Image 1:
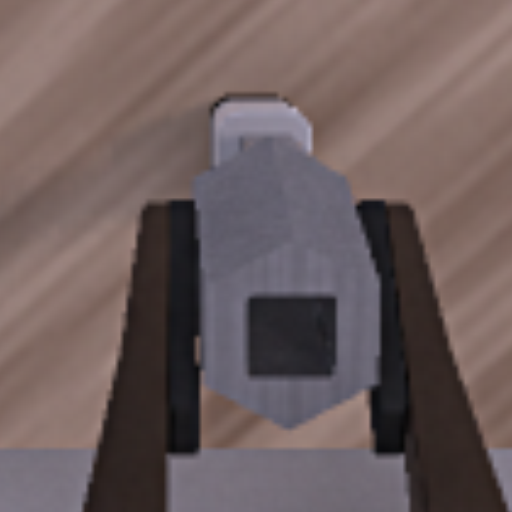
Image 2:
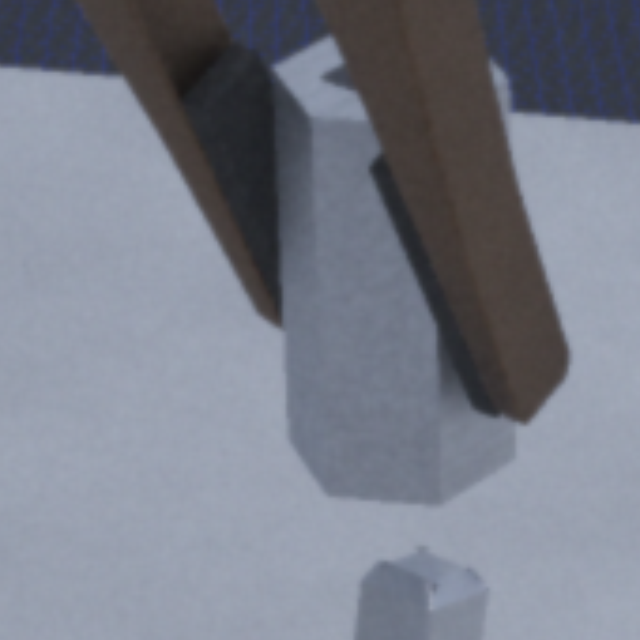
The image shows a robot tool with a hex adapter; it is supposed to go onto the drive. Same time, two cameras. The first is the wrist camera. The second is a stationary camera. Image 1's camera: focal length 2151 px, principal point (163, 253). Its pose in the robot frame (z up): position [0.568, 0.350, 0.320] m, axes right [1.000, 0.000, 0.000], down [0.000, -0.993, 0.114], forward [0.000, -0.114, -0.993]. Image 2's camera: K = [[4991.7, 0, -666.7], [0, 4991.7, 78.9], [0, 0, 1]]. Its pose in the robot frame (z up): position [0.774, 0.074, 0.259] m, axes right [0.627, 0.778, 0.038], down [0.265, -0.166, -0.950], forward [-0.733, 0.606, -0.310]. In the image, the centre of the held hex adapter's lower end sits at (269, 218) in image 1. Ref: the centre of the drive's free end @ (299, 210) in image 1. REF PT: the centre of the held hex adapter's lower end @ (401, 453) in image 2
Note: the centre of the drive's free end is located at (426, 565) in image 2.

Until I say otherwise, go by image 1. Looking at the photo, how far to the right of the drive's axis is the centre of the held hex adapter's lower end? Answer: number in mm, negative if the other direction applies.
-3
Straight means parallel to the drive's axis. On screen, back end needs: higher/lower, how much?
Higher, 12.2°
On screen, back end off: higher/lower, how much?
Lower, 12.2°
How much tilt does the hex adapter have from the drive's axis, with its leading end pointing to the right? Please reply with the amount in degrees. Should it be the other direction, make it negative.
-0.6
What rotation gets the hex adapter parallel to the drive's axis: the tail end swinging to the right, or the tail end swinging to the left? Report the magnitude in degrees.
Left, 0.6°
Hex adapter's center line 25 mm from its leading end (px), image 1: (287, 318)
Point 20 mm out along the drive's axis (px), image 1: (315, 233)
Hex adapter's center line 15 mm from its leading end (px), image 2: (395, 260)
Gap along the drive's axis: 7 mm
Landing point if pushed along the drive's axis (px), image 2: (390, 549)
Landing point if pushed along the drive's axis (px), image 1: (265, 210)
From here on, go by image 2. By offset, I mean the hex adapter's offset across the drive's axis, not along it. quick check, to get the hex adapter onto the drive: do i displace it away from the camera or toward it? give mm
toward the camera, 2 mm
